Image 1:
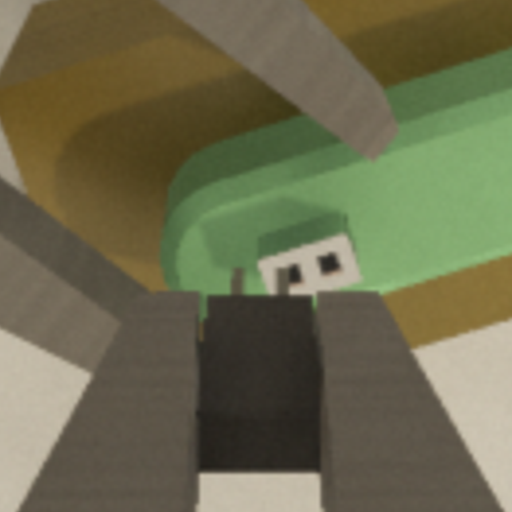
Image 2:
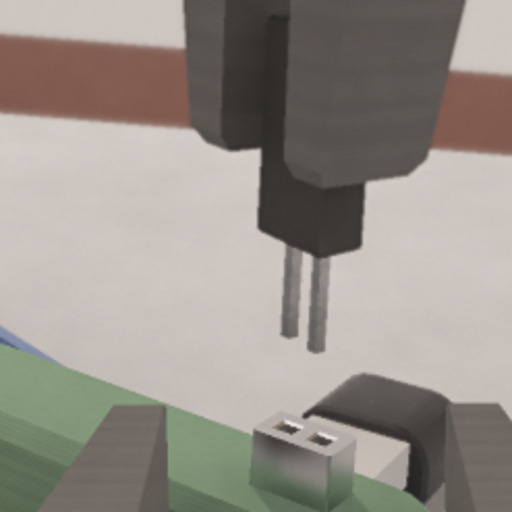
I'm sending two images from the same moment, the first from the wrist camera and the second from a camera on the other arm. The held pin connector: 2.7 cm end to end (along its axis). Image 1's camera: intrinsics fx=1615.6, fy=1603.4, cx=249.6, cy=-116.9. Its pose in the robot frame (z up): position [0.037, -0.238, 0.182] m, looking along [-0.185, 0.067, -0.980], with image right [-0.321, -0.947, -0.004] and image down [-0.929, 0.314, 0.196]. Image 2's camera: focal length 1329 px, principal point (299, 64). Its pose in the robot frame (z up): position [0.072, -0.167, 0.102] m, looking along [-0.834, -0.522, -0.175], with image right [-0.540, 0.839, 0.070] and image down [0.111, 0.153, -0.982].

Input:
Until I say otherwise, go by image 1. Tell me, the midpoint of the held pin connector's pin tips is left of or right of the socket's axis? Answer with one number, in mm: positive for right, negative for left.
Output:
-4.2
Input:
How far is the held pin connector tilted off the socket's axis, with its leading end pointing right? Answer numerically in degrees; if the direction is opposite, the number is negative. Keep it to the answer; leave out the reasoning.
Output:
0.3
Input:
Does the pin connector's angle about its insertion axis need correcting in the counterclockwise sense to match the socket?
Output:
Yes.
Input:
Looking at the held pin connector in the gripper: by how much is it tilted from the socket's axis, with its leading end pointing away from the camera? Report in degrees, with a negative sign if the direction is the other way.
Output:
1.4
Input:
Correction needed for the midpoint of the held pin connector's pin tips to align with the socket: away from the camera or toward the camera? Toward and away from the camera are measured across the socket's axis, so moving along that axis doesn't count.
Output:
Away
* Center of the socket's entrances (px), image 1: (309, 271)
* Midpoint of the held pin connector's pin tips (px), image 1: (260, 274)
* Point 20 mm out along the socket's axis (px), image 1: (318, 384)
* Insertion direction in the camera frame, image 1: [0.00, -0.20, 0.98]
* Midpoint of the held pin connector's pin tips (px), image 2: (302, 343)
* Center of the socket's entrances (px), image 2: (304, 433)
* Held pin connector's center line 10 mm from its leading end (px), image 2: (309, 226)
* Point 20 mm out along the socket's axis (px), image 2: (321, 214)
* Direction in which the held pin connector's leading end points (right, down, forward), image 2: [-0.05, 0.98, 0.20]
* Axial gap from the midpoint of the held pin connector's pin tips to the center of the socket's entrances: 10.9 mm
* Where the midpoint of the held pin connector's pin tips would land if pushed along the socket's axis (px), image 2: (293, 466)
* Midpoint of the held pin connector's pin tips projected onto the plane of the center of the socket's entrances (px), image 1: (260, 220)
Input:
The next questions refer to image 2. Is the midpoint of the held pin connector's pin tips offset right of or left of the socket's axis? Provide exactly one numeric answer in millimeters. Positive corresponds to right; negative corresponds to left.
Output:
-0.8
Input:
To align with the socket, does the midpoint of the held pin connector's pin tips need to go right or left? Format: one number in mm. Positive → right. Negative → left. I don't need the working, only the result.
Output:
0.8
